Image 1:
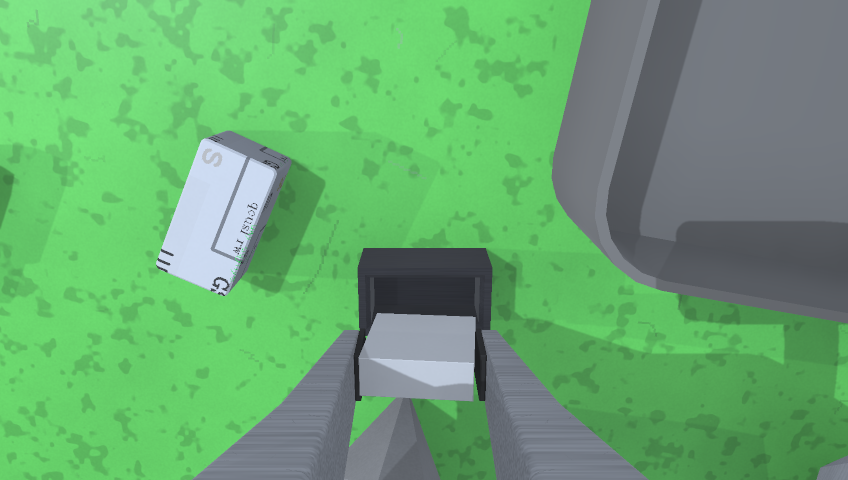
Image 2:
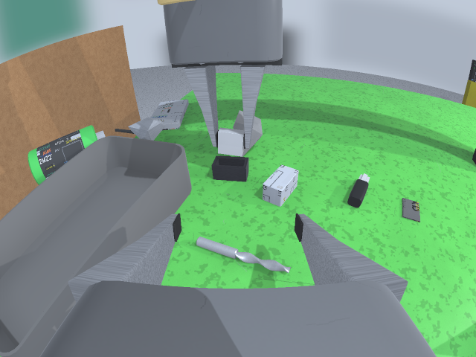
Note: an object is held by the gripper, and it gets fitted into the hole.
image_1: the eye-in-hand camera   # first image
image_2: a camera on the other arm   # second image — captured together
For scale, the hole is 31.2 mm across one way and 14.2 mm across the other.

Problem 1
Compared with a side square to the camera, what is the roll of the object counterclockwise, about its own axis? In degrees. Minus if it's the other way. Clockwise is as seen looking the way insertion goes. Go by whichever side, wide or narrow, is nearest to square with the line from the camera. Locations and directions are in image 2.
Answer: -10
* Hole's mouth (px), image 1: (424, 302)
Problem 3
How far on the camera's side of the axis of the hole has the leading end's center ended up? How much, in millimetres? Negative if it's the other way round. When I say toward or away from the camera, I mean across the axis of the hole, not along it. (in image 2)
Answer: -5.2
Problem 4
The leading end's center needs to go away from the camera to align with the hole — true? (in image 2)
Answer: No
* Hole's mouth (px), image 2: (230, 161)
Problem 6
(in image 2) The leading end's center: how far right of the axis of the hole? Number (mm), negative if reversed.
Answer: 1.0
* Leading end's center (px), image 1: (426, 331)
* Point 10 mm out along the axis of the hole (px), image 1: (425, 316)
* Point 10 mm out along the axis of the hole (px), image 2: (229, 153)
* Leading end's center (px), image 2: (230, 152)
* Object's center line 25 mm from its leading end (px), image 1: (416, 375)
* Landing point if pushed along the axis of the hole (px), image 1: (425, 319)
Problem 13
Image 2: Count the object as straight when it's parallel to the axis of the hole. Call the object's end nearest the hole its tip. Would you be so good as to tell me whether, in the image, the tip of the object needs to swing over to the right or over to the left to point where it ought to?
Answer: It needs to swing 5° over to the right.
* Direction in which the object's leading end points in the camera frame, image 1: [0.10, -0.28, 0.96]
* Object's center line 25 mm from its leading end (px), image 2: (231, 132)
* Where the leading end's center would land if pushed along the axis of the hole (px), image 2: (231, 158)
